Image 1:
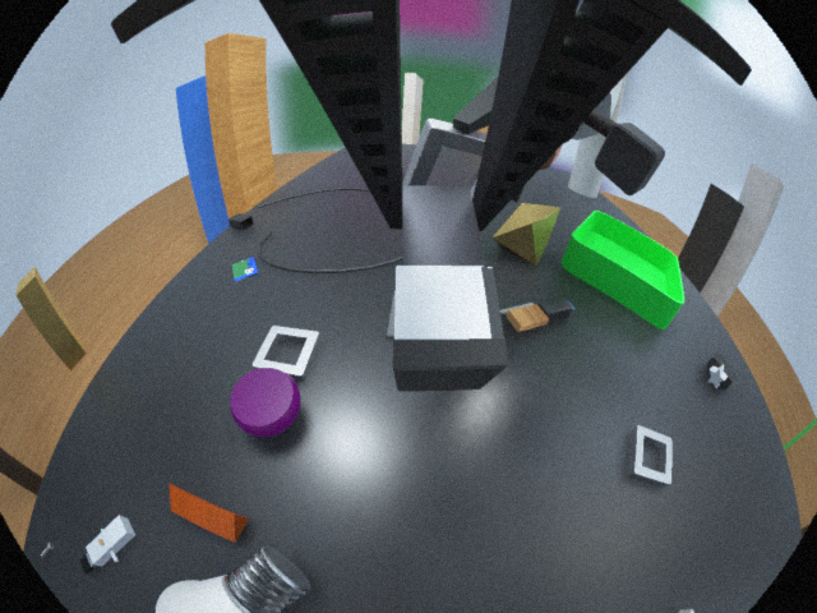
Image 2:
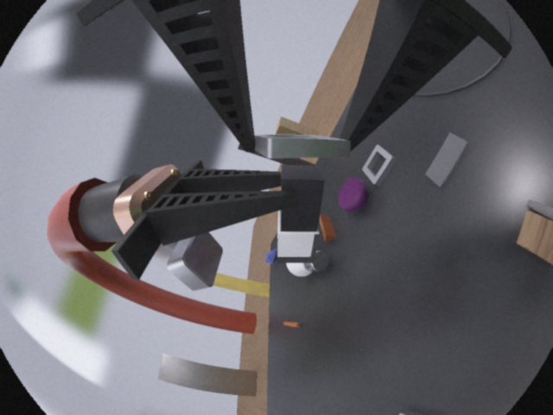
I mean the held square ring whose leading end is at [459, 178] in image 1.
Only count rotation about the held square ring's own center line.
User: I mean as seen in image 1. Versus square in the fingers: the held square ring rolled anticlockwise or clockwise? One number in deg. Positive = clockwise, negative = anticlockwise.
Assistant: 17
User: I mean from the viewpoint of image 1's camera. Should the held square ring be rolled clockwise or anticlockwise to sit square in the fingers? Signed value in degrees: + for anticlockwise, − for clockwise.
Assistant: 17
